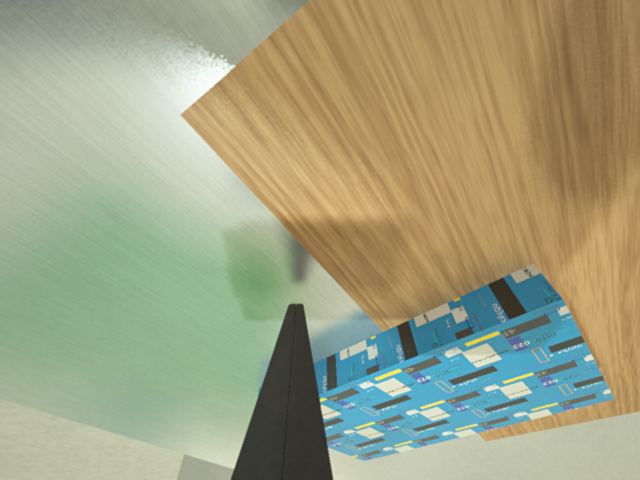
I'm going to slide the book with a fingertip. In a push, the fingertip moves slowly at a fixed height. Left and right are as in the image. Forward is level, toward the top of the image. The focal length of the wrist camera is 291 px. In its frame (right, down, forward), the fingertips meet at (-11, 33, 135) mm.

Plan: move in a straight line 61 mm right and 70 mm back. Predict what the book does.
It slides along with almost no turn.

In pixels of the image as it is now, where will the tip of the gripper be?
(400, 380)

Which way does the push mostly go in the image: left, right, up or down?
right

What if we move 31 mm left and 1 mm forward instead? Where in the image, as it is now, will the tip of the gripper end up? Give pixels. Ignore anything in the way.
(230, 310)

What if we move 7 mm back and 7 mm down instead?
(298, 307)
